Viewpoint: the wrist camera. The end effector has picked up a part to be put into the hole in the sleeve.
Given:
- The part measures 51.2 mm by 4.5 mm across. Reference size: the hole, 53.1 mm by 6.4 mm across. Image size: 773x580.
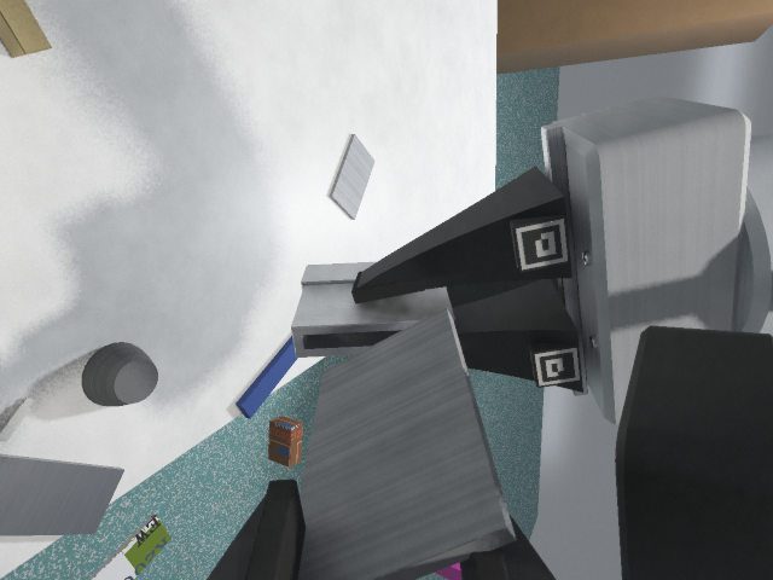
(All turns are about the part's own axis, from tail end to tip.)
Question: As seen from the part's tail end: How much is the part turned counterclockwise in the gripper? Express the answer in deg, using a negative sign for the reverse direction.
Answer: 28
